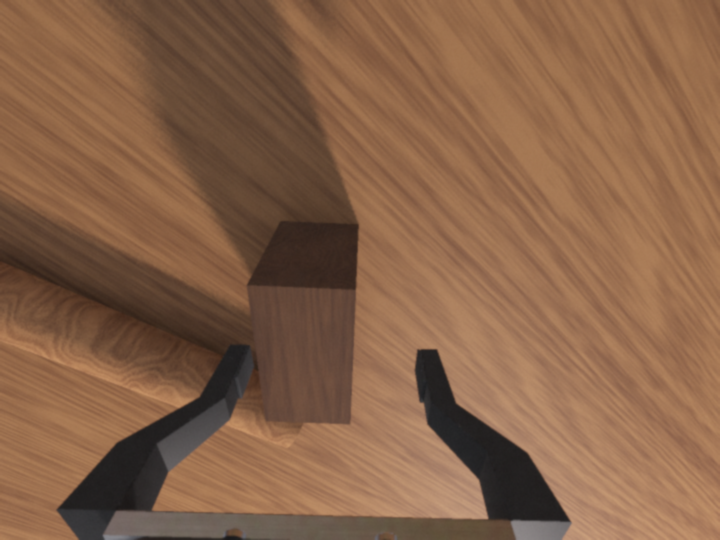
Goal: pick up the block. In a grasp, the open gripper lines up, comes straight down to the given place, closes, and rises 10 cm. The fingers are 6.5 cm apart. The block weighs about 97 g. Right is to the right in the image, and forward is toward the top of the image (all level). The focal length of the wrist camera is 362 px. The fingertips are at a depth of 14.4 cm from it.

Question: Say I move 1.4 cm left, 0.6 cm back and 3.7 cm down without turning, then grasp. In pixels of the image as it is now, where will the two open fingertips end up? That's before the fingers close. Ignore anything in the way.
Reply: (245, 311) and (376, 315)

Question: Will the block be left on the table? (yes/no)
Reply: no

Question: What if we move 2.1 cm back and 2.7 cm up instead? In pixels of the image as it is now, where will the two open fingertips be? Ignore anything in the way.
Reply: (241, 449) and (419, 454)

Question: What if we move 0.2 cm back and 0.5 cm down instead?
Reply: (255, 352) and (413, 355)
